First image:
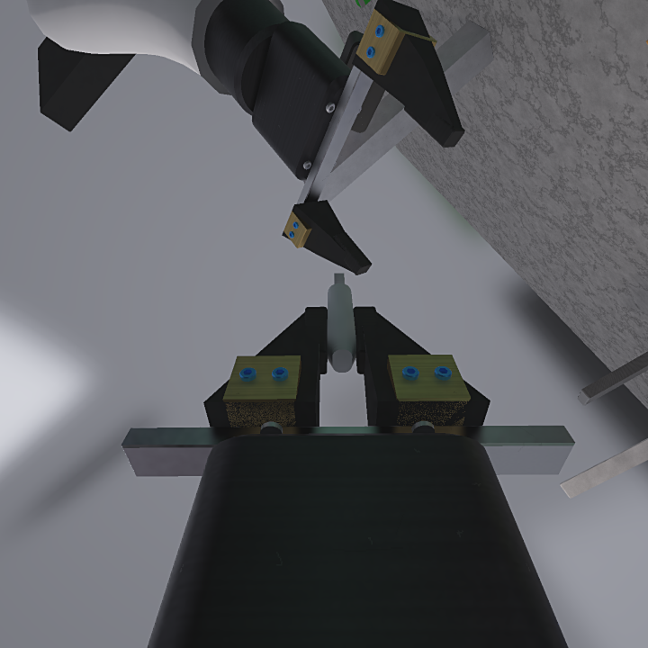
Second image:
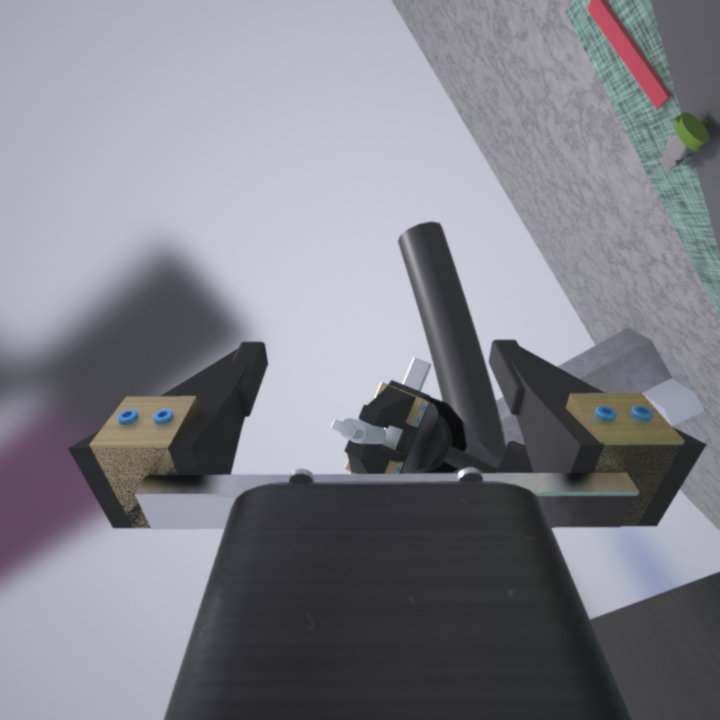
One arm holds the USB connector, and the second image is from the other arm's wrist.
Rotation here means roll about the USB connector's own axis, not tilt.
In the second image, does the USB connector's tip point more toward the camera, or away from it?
toward
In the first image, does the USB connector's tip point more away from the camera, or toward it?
away
